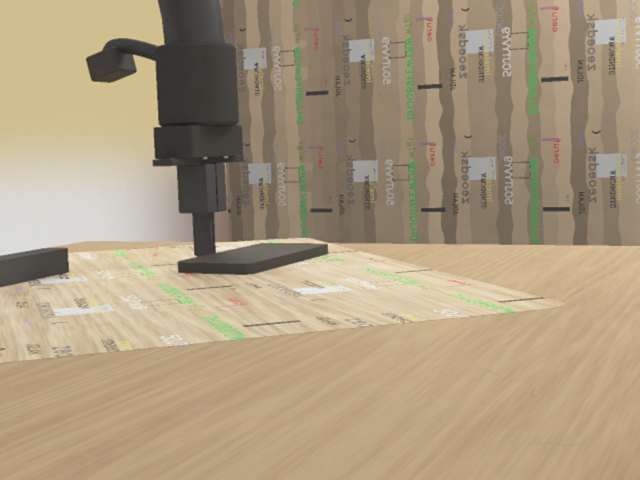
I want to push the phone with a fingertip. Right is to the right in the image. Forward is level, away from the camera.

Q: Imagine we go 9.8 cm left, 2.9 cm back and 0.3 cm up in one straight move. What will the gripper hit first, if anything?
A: Nothing
